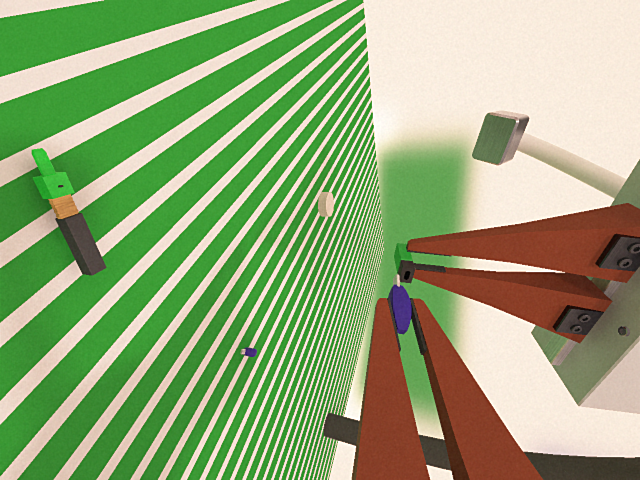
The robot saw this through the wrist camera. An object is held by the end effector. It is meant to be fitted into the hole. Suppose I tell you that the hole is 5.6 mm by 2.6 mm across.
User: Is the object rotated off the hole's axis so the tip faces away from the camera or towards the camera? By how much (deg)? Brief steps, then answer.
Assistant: Tip at [395, 277]
20 mm back along its center line: [399, 317]
If it were straight, that would be at [401, 307]
The difference has a component of 11.2 px away from the camera
At about 1.81 px/mm, that's 11.2 / 1.81 = 6.2 mm
Its back end leans asin(6.2 / 20) = 18° that way, so its tip points towards the camera
Final answer: Towards, 18 degrees
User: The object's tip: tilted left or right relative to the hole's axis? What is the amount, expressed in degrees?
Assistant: Right, 5 degrees
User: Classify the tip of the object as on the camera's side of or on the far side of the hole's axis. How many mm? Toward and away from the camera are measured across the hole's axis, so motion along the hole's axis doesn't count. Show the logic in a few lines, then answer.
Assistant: Tip at [395, 277], hole at [407, 275]
Gap along the axis ≈ 11.4 mm
Pushed straight in, it lands at [393, 262]
Its miss has a component of 14.9 px towards the camera
Scale that way ≈ 1.64 px/mm
Offset = 14.9 / 1.64 = 9.1 mm
Final answer: Camera's side, 9.1 mm
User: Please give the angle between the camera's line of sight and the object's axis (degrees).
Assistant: 57 degrees
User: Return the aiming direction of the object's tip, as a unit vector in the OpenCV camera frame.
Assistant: [0.09, -0.77, 0.63]
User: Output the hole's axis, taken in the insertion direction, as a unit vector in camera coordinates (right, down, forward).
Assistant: [0.11, -0.53, 0.84]
